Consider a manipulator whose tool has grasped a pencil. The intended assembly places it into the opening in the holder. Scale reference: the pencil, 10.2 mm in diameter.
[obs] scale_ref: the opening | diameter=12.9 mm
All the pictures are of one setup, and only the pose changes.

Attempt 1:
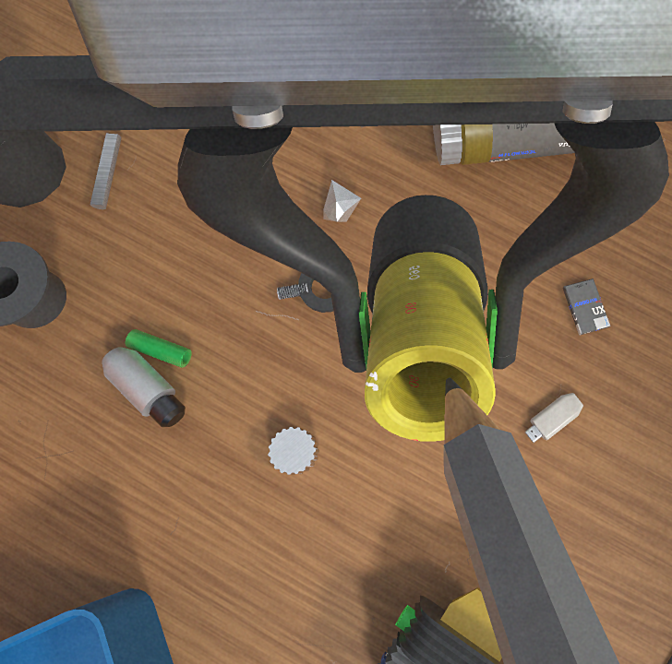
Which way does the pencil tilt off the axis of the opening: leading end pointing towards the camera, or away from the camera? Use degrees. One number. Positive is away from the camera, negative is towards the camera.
2

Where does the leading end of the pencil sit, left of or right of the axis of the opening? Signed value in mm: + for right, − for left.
3.0

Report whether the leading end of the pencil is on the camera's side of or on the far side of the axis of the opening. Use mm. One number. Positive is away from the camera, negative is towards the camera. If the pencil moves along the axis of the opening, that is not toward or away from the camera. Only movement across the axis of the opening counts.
-3.7
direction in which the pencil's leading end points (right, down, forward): [-0.23, -0.56, 0.80]

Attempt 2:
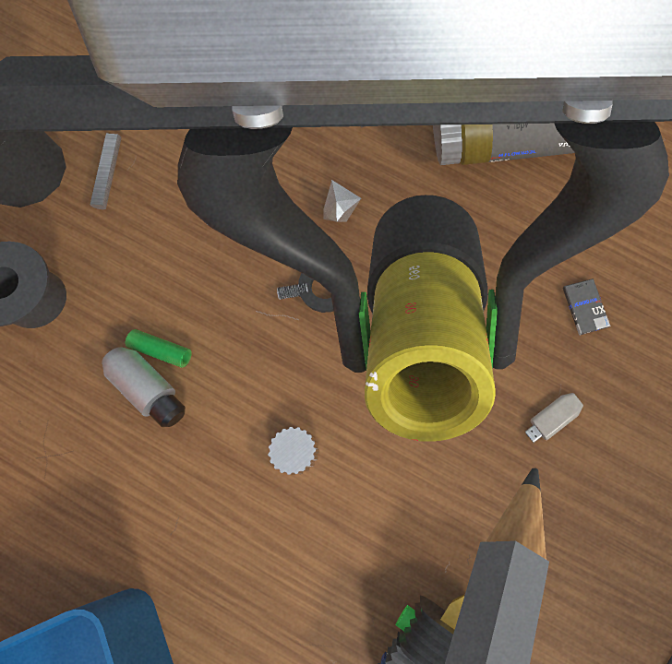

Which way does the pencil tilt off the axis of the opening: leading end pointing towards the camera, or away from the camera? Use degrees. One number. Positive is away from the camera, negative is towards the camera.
-1

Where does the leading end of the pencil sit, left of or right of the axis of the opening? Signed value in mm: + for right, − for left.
14.4

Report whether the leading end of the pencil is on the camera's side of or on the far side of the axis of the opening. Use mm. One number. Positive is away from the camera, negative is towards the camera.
7.8
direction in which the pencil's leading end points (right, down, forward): [0.31, -0.63, 0.72]

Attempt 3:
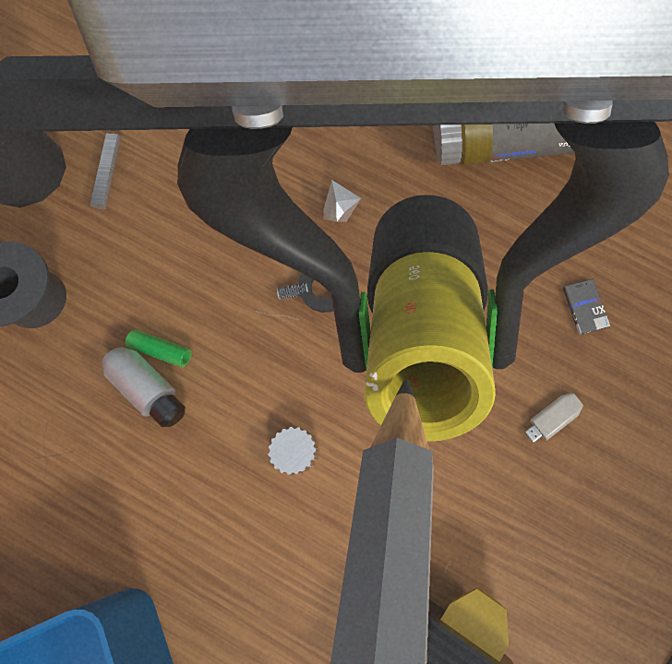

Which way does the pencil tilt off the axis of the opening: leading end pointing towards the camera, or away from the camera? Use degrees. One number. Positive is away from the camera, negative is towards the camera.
-2

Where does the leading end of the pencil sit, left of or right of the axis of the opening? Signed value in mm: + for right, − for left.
-3.6

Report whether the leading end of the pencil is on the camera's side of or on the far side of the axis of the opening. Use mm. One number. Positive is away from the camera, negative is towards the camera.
-3.4
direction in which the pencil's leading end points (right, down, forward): [0.02, -0.64, 0.77]

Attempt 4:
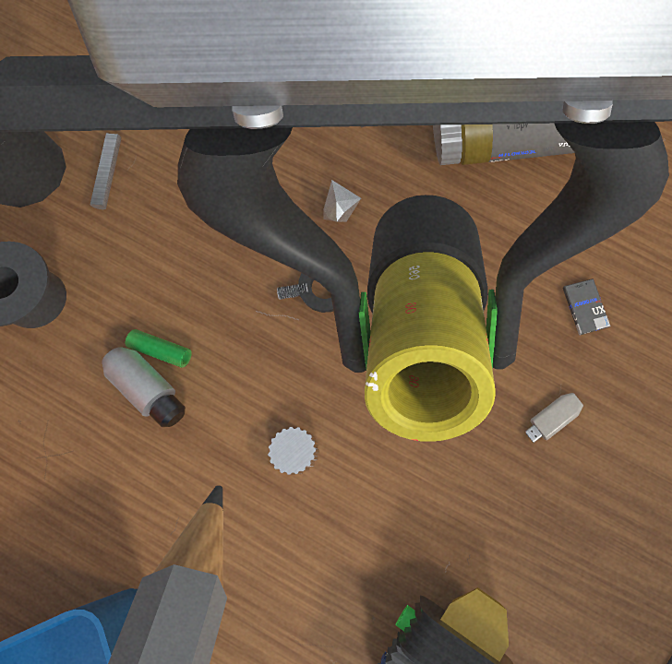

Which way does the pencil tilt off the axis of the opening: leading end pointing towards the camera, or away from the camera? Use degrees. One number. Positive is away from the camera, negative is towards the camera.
0

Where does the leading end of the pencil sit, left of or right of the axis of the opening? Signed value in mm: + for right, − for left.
-28.2

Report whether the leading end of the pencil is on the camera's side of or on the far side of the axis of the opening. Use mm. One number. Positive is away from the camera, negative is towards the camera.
11.8
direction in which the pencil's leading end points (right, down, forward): [-0.03, -0.61, 0.79]

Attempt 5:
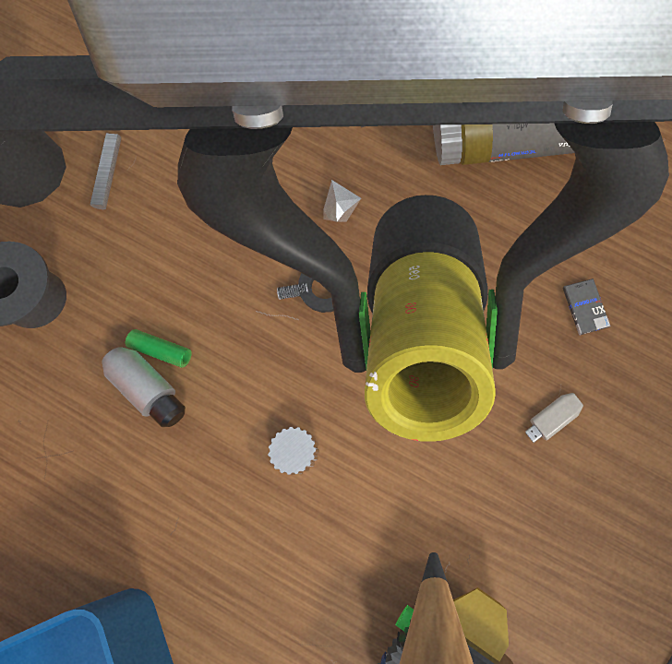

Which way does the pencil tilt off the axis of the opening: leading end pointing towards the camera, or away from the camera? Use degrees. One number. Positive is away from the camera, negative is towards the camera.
0

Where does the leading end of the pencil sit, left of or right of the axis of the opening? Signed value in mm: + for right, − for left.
0.0

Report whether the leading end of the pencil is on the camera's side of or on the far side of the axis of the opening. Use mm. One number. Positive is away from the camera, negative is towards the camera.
0.0
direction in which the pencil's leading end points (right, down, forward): [-0.03, -0.61, 0.79]

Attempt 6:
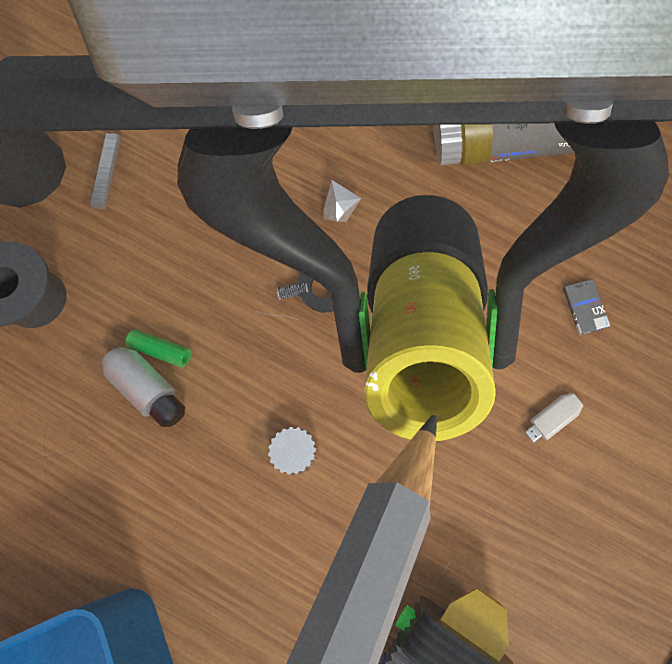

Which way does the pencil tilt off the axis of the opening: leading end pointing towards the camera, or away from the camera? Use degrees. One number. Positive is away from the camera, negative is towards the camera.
-9

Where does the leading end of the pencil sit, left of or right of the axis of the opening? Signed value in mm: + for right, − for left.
0.6

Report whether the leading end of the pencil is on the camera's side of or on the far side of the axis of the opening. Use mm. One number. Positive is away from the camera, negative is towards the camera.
3.7
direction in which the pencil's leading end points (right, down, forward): [0.31, -0.69, 0.65]

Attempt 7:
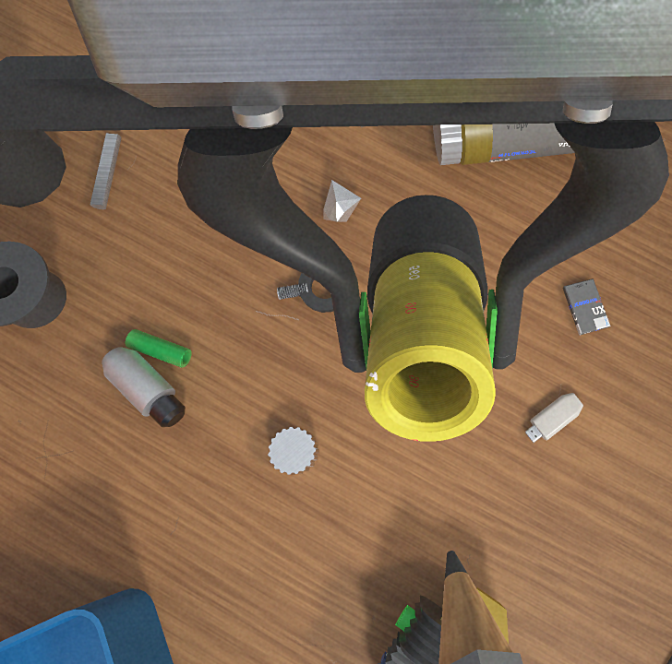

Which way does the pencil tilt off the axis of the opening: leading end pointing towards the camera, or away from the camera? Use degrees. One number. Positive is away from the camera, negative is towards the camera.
3

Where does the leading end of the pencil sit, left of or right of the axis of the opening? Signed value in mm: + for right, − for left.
2.1

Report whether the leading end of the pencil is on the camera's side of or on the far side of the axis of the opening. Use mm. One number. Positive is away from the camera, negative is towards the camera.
4.2
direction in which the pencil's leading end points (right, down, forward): [-0.18, -0.55, 0.82]
